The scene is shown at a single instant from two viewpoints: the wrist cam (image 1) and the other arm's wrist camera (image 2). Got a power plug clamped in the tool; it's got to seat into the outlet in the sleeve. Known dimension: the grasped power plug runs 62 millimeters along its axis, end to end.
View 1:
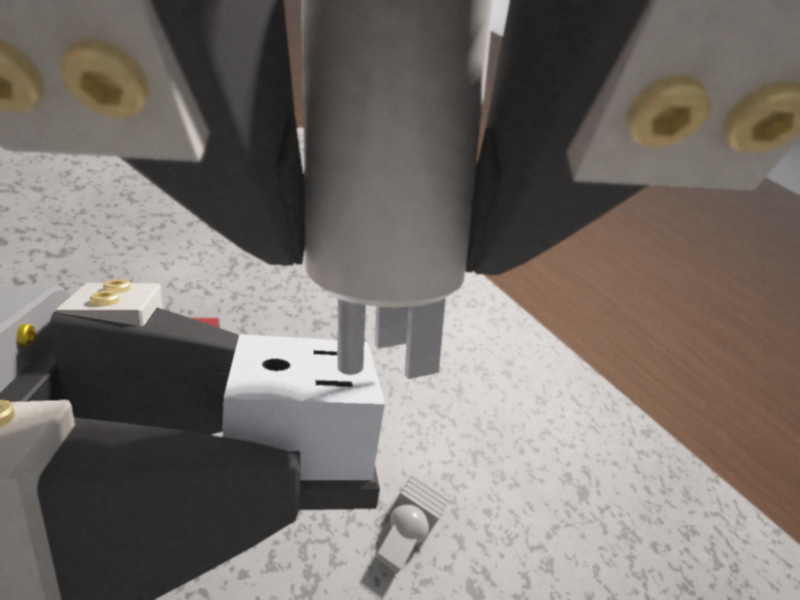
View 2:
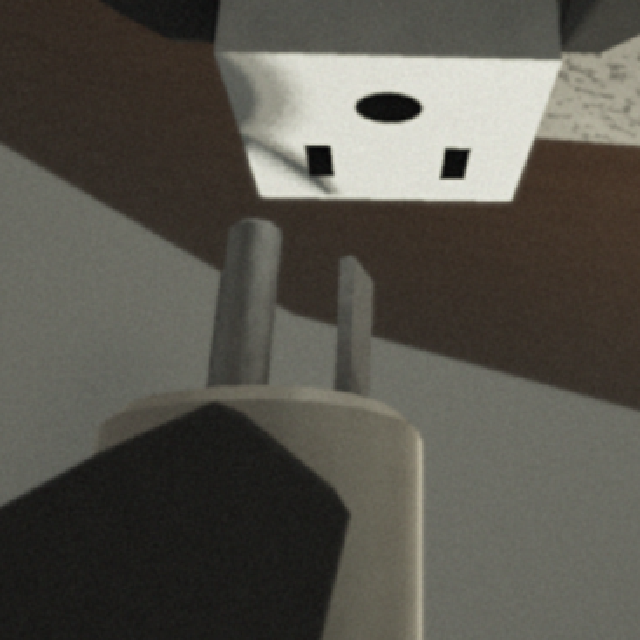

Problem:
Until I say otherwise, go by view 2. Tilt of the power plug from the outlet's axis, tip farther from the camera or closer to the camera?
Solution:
Farther
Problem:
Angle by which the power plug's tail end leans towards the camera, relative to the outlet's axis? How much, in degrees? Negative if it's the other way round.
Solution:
6
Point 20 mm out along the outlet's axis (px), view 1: [316, 271]
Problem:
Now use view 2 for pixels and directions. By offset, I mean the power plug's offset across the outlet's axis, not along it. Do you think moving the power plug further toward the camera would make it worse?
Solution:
No
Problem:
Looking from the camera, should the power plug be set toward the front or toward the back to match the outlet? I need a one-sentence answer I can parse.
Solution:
It should be set toward the front.
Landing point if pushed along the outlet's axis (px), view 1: [375, 395]
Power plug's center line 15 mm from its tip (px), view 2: [265, 408]
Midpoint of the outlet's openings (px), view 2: [388, 139]
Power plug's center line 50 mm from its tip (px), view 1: [393, 64]
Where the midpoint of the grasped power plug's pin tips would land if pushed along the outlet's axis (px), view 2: [284, 191]
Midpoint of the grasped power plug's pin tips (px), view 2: [279, 253]
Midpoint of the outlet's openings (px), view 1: [306, 366]
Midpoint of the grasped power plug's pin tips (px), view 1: [380, 364]
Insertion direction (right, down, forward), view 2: [-0.01, -0.90, 0.44]
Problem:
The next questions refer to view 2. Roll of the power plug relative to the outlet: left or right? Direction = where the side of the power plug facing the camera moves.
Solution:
Left
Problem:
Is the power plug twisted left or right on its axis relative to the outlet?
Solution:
Left
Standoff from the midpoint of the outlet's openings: 6.6 mm
